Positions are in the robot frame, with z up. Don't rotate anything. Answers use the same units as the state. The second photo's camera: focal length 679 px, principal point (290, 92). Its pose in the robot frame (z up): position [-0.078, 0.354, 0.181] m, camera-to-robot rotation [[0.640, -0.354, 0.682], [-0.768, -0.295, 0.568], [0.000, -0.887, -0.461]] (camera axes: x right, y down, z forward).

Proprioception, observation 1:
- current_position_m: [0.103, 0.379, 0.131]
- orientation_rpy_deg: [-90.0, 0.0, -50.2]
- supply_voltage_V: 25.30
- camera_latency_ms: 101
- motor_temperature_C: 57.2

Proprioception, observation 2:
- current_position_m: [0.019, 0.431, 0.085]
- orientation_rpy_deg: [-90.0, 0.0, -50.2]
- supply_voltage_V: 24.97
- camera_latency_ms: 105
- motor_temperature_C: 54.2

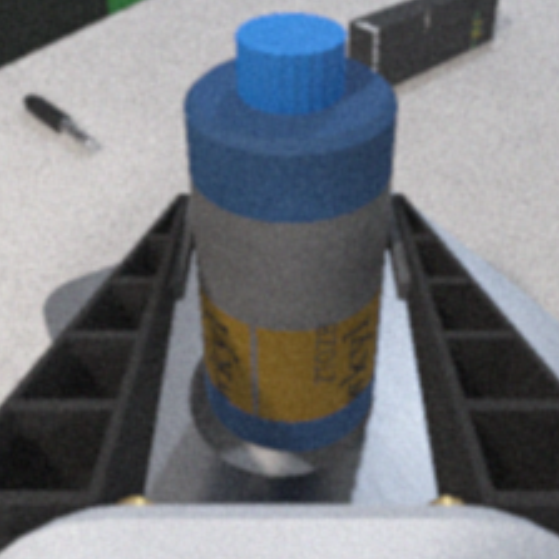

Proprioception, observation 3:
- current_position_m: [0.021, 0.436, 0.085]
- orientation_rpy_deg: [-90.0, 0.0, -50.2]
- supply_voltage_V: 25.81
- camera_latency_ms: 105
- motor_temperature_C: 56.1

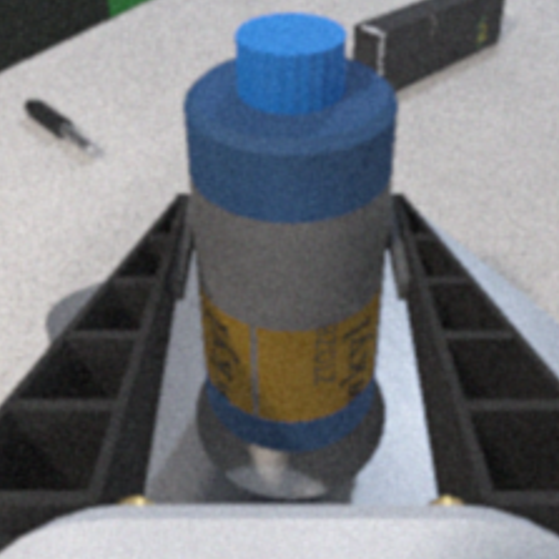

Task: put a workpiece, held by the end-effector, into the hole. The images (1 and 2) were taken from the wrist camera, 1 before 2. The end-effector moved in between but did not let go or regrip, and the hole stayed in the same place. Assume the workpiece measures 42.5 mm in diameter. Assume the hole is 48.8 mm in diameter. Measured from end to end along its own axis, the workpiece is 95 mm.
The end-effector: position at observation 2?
[0.019, 0.431, 0.085]

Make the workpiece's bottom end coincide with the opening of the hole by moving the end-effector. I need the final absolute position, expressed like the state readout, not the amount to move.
[0.020, 0.435, 0.078]

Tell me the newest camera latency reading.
105 ms
